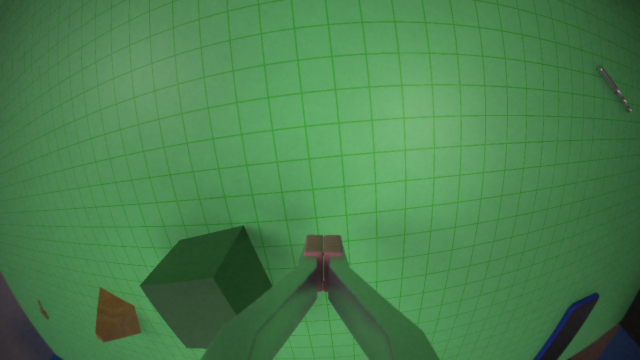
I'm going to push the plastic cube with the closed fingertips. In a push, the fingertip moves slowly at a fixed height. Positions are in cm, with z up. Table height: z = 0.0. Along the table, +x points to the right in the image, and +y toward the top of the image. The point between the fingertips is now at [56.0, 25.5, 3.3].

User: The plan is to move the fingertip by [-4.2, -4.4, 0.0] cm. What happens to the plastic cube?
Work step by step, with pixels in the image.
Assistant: The push goes from [323, 254] to [244, 316].
In the image, it goes mostly left.
The center of mass is at [212, 289]. Projected to the push's height, it's at [207, 299].
The push's line passes below the center of mass.
Pushing left, below the center of mass, turns it clockwise.
Answer: It slides, and turns clockwise by about 25° (seen from above).

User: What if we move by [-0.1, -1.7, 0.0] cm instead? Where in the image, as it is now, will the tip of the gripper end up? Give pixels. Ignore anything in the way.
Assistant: [321, 284]

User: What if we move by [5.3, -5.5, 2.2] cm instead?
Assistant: [425, 359]
